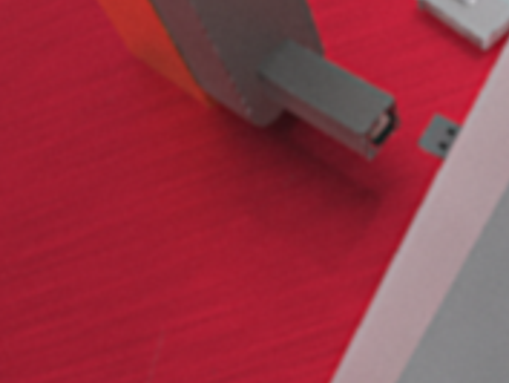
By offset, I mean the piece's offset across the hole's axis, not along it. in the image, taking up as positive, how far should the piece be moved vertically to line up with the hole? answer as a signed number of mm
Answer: -4.4 mm
